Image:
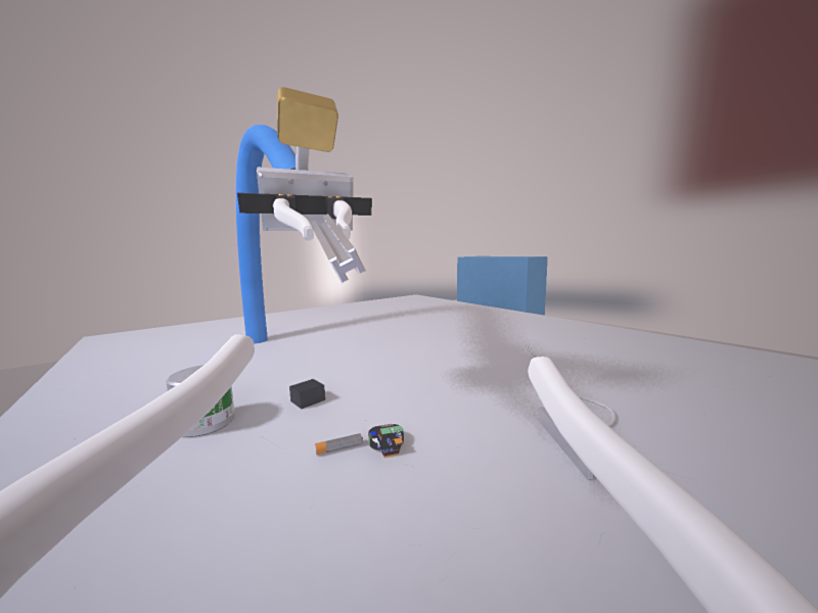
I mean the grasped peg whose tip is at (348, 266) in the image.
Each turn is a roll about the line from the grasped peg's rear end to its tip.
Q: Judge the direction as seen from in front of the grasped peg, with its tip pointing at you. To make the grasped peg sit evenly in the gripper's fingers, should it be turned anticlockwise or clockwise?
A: Clockwise
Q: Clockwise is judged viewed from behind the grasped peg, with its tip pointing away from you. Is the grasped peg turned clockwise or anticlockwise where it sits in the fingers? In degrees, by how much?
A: Clockwise, 26°
